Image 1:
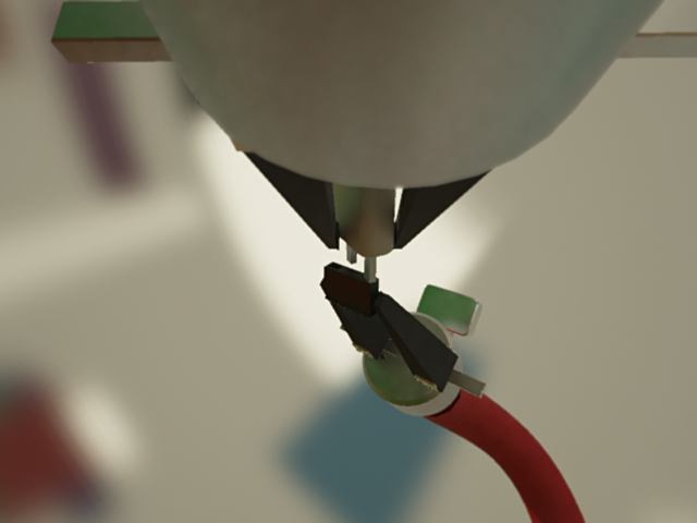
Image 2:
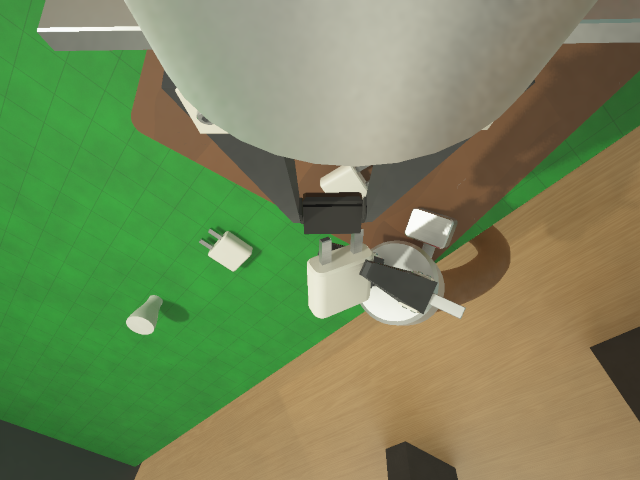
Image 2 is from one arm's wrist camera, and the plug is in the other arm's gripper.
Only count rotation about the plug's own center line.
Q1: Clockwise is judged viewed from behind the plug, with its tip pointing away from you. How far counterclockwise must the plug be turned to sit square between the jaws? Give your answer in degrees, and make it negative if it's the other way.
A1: -26
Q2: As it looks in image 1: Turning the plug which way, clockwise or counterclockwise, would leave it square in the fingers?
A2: Clockwise
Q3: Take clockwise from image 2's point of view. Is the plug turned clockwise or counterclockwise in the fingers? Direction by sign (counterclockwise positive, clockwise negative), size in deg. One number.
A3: -26
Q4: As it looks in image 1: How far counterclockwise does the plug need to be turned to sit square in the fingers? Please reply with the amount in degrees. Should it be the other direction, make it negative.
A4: -26
